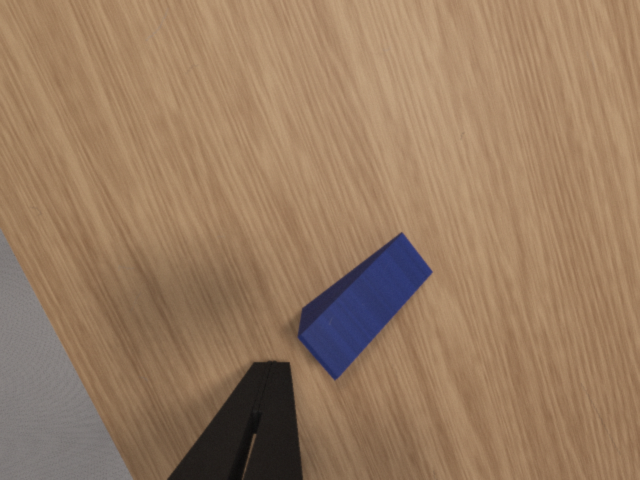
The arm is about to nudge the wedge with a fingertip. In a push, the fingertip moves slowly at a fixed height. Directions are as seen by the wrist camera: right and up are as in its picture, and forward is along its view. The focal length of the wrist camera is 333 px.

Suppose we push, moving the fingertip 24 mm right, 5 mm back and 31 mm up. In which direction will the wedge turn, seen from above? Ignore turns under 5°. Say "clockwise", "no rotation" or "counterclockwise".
clockwise
